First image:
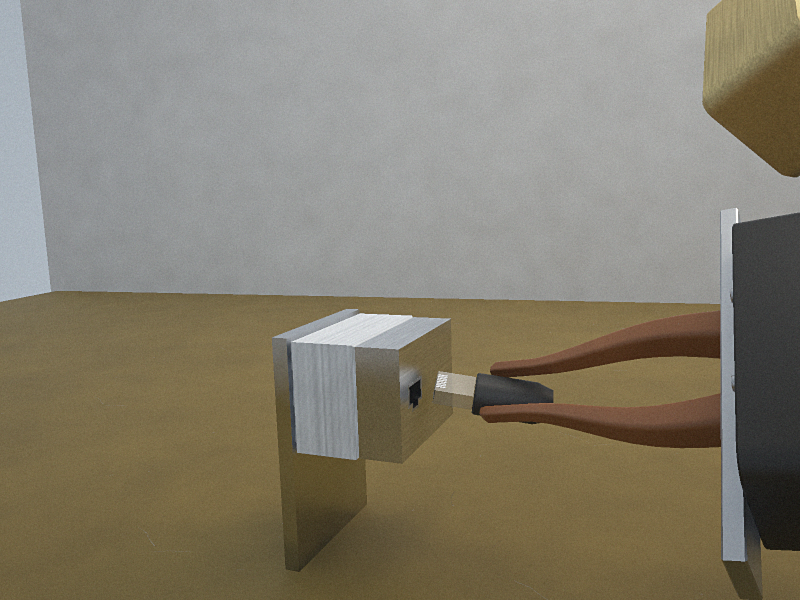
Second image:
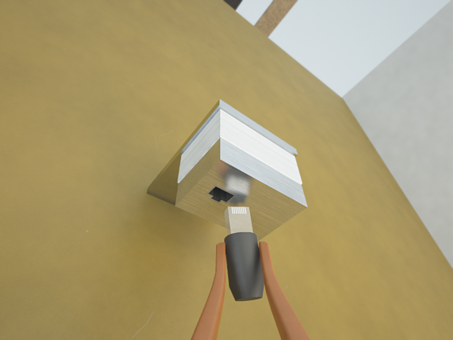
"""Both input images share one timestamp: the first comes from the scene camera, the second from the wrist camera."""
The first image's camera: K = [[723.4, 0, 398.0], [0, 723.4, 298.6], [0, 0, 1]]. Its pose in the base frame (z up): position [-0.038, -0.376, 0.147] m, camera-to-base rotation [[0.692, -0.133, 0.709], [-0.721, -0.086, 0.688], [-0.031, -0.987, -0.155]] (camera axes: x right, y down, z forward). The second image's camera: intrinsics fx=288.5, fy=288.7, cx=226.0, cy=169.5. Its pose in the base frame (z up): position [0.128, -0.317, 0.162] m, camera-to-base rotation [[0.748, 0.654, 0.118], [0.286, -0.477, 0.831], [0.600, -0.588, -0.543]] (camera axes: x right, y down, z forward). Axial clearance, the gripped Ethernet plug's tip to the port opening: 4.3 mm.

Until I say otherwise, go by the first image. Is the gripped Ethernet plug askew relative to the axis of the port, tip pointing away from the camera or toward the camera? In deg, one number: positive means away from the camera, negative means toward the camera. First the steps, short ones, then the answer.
If it were straight, the gripped Ethernet plug would be seen about 71° from end-on
It's seen about 87° from end-on
Its tail end leans 87 - 71 = 16° away from the camera, so its tip points toward the camera
So: -16

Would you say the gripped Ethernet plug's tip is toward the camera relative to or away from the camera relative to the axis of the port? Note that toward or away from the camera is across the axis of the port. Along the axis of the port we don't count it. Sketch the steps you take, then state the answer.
The first image: tip at (435, 387), port at (415, 392)
The second image: tip at (236, 209), port at (221, 194)
Let g be the gap along the axis, d the offset away from the first image's camera, and s the offset downward in the first image
s ≈ -2.5 mm
In the first image it looks 7.5 mm out along the axis: 0.94 g + 0.35 d = 7.5
In the second image it looks 8.1 mm across the axis (right is positive): 0.6 d - 0.8 s = 8.1
Solving: g = 4.2 mm, d = 10.2 mm
So: Away

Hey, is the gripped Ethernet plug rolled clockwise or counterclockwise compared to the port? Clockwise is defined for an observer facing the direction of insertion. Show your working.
Across its tip, its midline runs from (434, 395) to (436, 378)
Matched to the port, that would run from (433, 397) to (436, 376)
So it's rolled about 22° counterclockwise
So: Counterclockwise

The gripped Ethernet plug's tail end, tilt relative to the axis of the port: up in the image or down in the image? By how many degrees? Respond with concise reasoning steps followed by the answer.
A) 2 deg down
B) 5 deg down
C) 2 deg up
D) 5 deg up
Tip at (435, 387)
30 mm back along its center line: (514, 399)
If it were straight, that would be at (512, 393)
The difference has a component of 6.5 px down in the image
At about 2.71 px/mm, that's 6.5 / 2.71 = 2.4 mm
Its tail end leans asin(2.4 / 30) = 5° that way, so its tip points up in the image
So: B
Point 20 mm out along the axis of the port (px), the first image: (467, 396)
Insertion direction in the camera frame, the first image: [-0.93, -0.03, 0.37]
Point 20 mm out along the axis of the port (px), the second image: (221, 226)
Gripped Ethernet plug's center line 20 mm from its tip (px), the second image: (241, 246)
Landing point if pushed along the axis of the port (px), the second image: (236, 202)
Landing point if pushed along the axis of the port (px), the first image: (424, 386)

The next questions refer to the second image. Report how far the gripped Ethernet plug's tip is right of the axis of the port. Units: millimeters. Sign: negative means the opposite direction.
7.8
